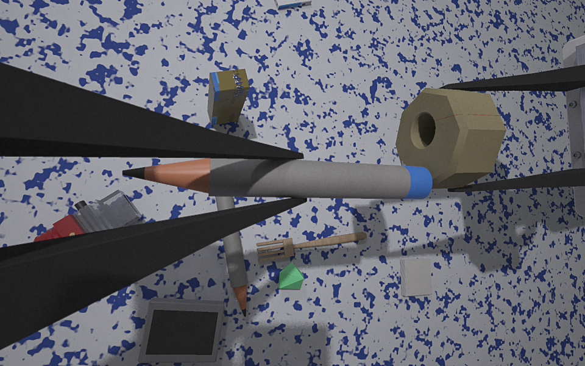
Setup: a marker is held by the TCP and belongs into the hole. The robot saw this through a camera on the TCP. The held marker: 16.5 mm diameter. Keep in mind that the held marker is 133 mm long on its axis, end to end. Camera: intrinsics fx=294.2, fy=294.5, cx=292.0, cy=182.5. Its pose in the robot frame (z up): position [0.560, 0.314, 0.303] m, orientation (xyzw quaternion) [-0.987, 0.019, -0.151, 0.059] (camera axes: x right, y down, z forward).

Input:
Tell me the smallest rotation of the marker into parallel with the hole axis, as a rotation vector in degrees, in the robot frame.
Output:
[0, -3, 3]
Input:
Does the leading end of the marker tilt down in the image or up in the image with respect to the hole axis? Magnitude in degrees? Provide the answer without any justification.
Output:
3° down
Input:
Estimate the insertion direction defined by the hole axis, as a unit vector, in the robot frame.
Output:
[1.00, 0.00, 0.05]
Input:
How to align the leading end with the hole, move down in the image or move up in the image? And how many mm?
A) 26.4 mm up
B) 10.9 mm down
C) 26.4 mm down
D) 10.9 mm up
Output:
A
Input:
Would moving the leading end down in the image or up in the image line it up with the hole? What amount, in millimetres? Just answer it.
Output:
26.4 mm up
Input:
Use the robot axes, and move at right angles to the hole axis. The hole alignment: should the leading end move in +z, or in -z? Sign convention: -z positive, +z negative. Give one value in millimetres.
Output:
-2.2
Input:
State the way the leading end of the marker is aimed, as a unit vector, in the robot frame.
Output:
[1.00, -0.05, -0.01]
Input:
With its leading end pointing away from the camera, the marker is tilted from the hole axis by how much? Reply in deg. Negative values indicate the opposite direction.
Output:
+3
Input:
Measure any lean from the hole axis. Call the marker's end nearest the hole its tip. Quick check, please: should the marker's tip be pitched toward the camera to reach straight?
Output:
Yes
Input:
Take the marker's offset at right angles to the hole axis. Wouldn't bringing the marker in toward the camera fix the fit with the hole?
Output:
No
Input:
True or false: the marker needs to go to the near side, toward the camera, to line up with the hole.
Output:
False
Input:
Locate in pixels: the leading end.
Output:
(421, 183)
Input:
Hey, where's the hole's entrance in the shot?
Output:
(422, 130)
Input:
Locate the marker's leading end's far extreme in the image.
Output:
(411, 181)
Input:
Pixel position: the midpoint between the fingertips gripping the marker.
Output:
(300, 177)
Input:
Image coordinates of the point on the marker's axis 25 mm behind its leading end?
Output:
(378, 181)
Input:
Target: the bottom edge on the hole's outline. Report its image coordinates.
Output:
(421, 147)
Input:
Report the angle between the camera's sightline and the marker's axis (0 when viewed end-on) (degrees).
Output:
49
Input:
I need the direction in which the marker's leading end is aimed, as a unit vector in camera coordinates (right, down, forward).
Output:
[0.95, 0.03, 0.30]
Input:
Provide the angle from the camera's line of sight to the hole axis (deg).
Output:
52
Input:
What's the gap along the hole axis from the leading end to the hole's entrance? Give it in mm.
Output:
1.9 mm
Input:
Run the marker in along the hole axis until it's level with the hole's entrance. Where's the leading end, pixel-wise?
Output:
(424, 183)
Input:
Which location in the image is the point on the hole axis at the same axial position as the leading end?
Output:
(419, 130)
